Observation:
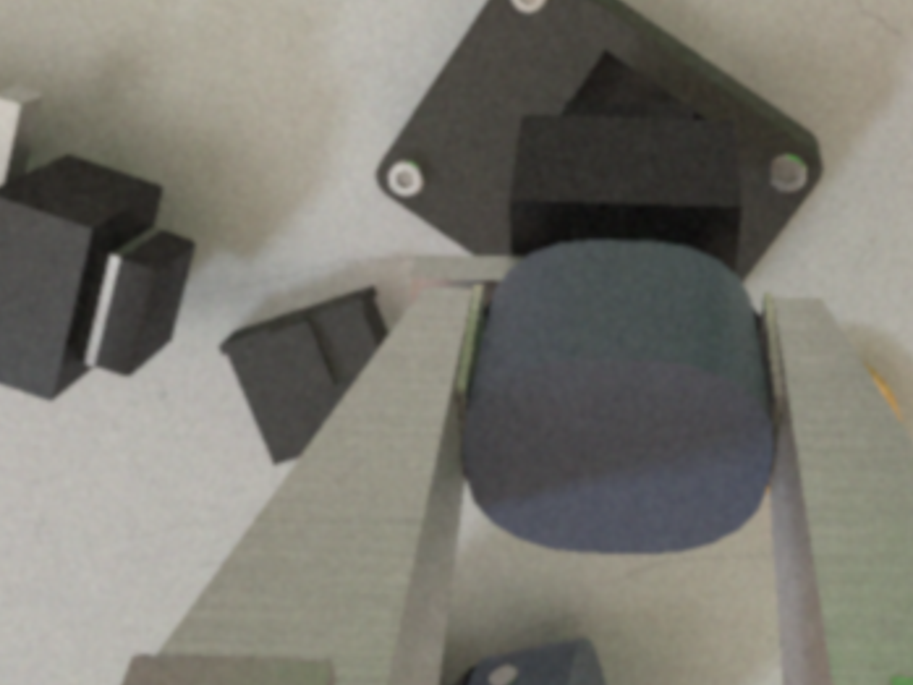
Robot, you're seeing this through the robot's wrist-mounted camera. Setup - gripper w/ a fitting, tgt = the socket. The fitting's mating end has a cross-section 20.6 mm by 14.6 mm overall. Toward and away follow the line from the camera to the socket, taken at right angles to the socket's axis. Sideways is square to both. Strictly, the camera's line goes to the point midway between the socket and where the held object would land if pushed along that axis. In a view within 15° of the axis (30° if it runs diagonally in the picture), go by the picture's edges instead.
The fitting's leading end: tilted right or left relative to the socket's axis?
left

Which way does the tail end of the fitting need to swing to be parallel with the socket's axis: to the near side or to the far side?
near side
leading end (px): [627, 135]
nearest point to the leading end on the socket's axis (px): [630, 138]
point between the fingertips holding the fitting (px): [622, 333]
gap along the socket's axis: 5.7 mm
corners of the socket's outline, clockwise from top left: [605, 48], [720, 128], [661, 209], [548, 130]

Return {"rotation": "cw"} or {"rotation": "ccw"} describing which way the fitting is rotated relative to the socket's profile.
{"rotation": "ccw"}

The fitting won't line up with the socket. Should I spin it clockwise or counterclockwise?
Spin it 31° clockwise.

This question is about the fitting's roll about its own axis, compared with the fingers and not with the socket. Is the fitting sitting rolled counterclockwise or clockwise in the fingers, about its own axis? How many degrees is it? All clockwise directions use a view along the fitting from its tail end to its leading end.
0°
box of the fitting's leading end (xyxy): [568, 100, 689, 169]
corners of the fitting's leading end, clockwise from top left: [568, 100], [689, 103], [685, 169], [568, 166]
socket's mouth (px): [633, 129]

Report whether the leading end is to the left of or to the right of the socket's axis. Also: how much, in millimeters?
left, 0.5 mm

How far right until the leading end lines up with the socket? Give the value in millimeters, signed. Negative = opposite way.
+0.5
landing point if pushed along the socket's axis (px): [631, 127]
